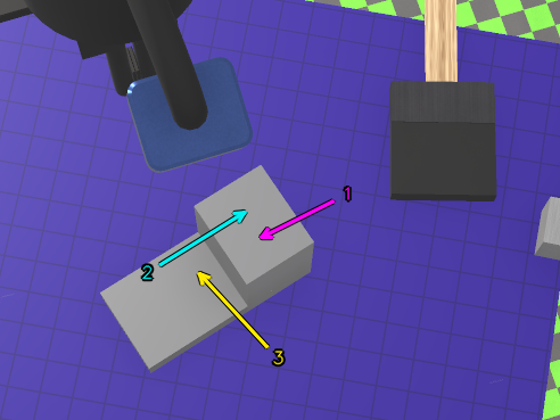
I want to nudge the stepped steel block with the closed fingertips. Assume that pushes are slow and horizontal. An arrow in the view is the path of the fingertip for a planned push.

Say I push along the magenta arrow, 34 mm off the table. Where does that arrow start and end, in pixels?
From (332, 201) to (261, 237)

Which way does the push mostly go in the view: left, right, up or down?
left

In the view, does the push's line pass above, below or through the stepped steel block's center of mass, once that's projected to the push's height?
Through it

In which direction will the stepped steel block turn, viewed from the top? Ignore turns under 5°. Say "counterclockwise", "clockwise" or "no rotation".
no rotation
